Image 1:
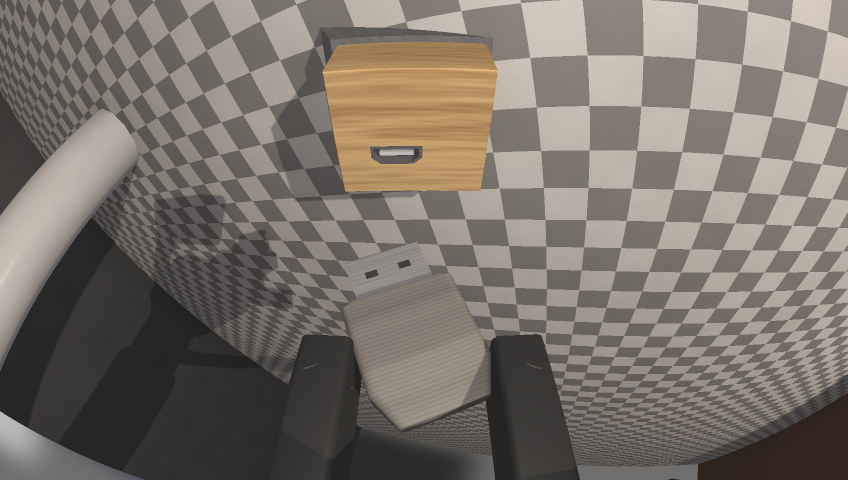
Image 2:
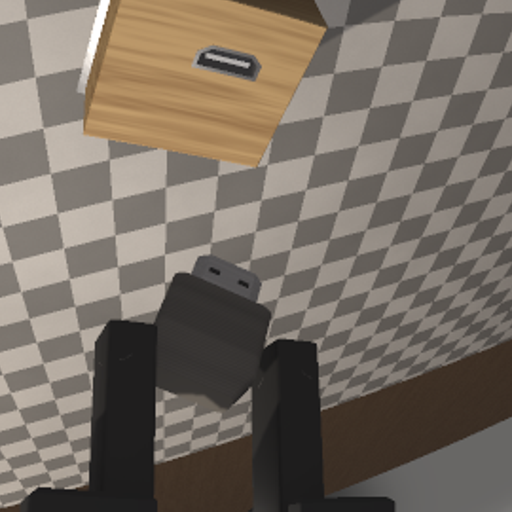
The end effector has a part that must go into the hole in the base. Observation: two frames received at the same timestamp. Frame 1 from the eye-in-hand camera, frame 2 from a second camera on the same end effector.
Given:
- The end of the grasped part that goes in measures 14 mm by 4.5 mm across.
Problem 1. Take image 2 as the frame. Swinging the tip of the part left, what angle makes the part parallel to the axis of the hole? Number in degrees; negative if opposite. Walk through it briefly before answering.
Tip at (229, 270)
30 mm back along its center line: (192, 384)
If it were straight, that would be at (250, 400)
The difference has a component of 52.8 px left
At about 5.73 px/mm, that's 52.8 / 5.73 = 9.2 mm
Its back end leans asin(9.2 / 30) = 18° that way, so its tip points right
So: 18
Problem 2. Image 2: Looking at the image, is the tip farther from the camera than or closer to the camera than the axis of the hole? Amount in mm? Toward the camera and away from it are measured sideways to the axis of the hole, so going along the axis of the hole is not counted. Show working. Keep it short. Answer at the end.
Image 2: tip at (229, 270), hole at (228, 62)
Image 1: tip at (382, 258), hole at (396, 155)
Let g be the gap along the axis, d the offset away from image 2's camera, and s the offset to the right in image 2
s ≈ -8.5 mm
In image 2 it looks 40.4 mm out along the axis: 0.55 g + 0.84 d + 0.04 s = 40.4
In image 1 it looks 19.5 mm out along the axis: 0.61 g - 0.65 d + 0.46 s = 19.5
Solving: g = 53.0 mm, d = 13.8 mm
So: farther, 13.8 mm
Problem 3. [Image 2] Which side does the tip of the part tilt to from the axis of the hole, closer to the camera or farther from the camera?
farther
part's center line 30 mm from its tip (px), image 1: (442, 407)
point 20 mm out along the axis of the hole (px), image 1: (392, 197)
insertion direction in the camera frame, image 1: [0.00, -0.78, 0.63]
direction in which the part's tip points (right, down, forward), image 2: [0.25, -0.67, 0.70]
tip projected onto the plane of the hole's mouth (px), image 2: (204, 113)
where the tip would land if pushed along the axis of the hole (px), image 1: (396, 112)
